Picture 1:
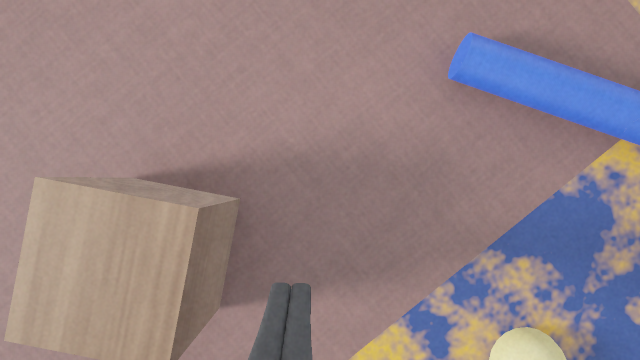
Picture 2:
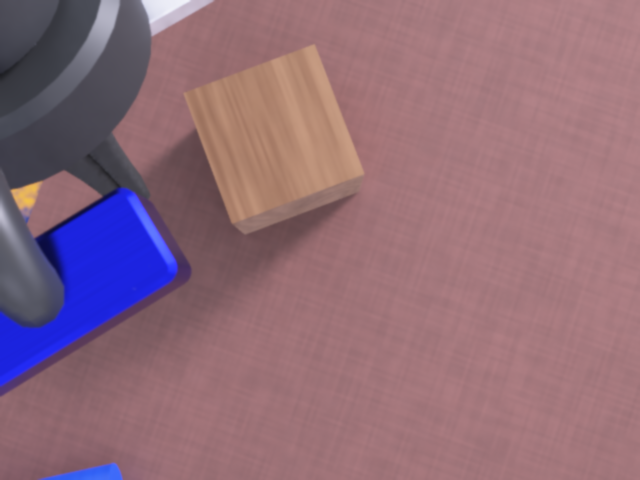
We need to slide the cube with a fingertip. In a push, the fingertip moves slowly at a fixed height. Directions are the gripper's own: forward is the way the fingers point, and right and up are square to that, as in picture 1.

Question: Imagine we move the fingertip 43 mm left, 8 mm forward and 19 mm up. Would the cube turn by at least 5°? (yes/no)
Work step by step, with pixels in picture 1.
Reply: The push goes from [291, 296] to [168, 232].
In picture 1, it goes mostly left.
The center of mass is at [145, 255]. Projected to the push's height, it's at [125, 264].
The push's line passes above the center of mass.
Pushing left, above the center of mass, turns it counterclockwise.
Answer: yes
